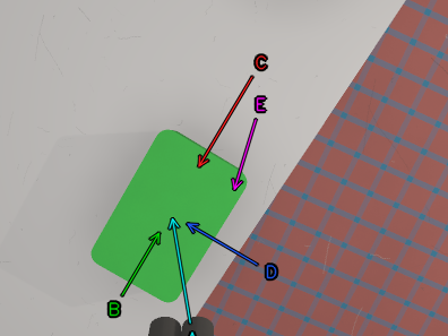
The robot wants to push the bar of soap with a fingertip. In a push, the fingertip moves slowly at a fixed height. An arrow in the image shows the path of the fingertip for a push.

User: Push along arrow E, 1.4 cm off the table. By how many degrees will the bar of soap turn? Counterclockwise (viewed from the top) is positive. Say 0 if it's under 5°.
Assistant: -19
